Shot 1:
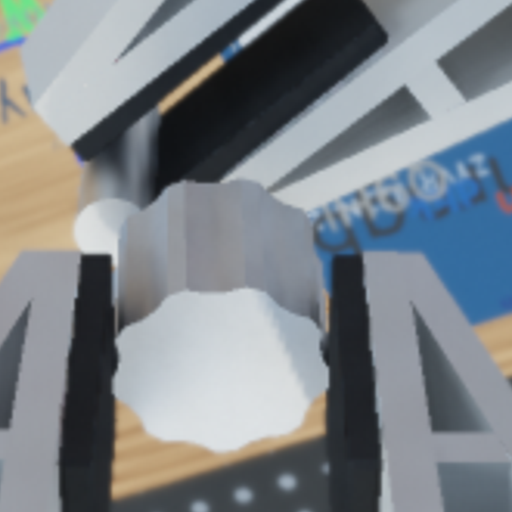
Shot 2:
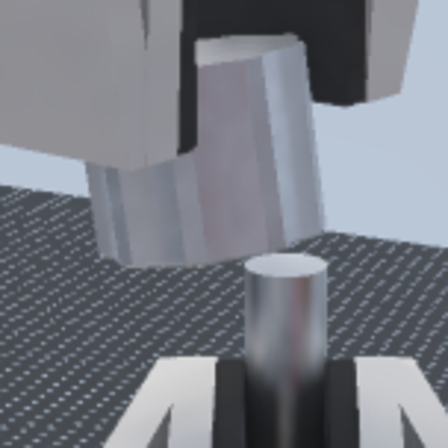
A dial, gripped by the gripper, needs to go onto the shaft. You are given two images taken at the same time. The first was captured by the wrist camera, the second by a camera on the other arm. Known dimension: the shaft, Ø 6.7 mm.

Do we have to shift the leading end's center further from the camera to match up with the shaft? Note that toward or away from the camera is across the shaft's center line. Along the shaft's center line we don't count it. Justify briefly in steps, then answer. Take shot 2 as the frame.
Shot 2: leading end at [213, 240], shaft at [285, 264]
Shot 1: leading end at [217, 258], shaft at [113, 232]
Let g be the gap along the axis, d the offset away from shot 2's camera, and s the offset to the right in shot 2
s ≈ -5.7 mm
In shot 2 it looks 1.9 mm out along the axis: 0.96 g + 0.29 d + 0.01 s = 1.9
In shot 1 it looks 9.0 mm across the axis (right is positive): -0.71 d - 0.71 s = 9.0
Solving: g = 4.1 mm, d = -7.0 mm
Answer: Yes

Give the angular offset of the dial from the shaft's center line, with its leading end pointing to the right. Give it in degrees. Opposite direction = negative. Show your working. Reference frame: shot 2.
Leading end at [213, 240]
10 mm back along its center line: [195, 111]
If it were straight, that would be at [211, 112]
The difference has a component of 16.3 px to the left
At about 13.25 px/mm, that's 16.3 / 13.25 = 1.2 mm
Its back end leans asin(1.2 / 10) = 7° that way, so its leading end points to the right
Answer: 7

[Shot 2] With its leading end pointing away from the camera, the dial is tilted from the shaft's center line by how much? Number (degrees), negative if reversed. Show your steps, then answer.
If it were straight, the dial would be seen about 74° from end-on
It's seen about 78° from end-on
Its back end leans 78 - 74 = 4° further from the camera, so its leading end points nearer to the camera
Answer: -4

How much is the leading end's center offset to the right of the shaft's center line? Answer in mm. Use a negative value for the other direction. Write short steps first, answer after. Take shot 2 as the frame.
Leading end at [213, 240], shaft at [285, 264]
Gap along the axis ≈ 4.1 mm
Pushed straight on, it lands at [214, 291]
Its miss has a component of 71.6 px to the left
Scale that way ≈ 12.53 px/mm
Offset = 71.6 / 12.53 = 5.7 mm
Answer: -5.7
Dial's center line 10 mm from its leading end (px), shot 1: [219, 335]
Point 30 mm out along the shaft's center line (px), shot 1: [94, 437]
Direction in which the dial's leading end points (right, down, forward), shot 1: [-0.02, -0.68, 0.74]
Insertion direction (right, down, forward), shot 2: [0.00, 0.92, 0.39]
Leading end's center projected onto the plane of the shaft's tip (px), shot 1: [217, 233]

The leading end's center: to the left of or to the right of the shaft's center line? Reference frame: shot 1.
Right

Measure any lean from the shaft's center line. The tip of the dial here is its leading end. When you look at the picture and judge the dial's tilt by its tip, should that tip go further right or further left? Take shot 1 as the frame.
The tip should go further right.

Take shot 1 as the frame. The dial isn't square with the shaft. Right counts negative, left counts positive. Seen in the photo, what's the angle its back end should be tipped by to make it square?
2°
